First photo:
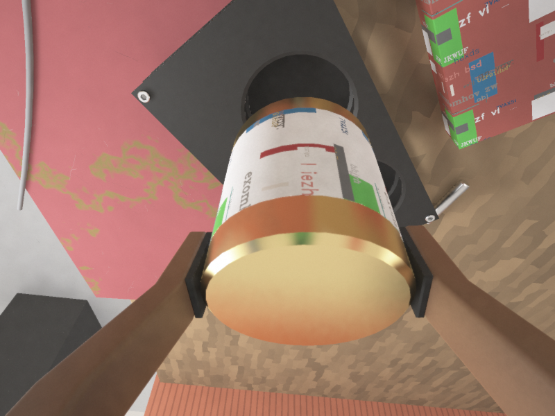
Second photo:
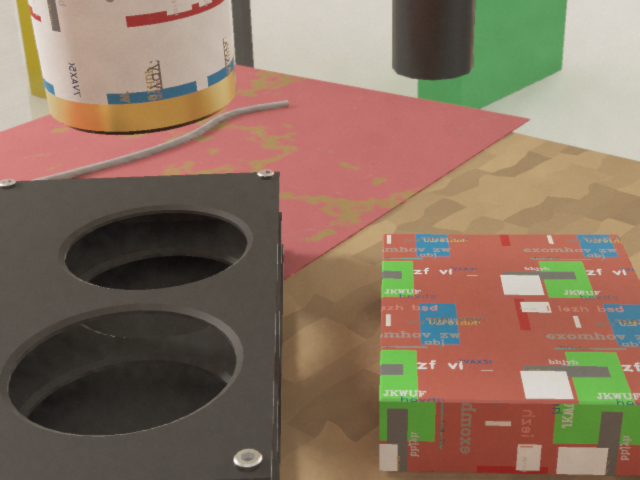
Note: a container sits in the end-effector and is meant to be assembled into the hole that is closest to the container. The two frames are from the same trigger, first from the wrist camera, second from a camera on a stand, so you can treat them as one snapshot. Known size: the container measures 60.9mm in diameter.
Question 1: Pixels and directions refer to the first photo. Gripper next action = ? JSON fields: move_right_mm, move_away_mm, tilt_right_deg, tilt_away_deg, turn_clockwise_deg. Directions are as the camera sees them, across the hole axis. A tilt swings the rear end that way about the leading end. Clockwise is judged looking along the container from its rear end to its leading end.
{"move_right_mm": -0.1, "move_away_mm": 1.9, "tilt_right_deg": 0, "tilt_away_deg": -3, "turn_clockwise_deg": 0}
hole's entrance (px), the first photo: (298,113)
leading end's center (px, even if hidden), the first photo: (300,159)
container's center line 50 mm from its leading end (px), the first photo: (303,248)
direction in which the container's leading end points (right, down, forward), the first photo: [0.04, -0.70, 0.71]
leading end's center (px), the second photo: (144,101)
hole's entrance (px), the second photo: (156,243)
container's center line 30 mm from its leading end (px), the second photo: (131,11)
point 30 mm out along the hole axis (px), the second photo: (147,163)
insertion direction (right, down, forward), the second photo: [0.03, 0.90, 0.44]
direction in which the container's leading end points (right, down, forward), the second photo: [0.05, 0.88, 0.47]
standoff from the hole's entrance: 50.9 mm
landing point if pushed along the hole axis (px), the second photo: (160,241)
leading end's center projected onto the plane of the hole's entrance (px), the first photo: (298,110)
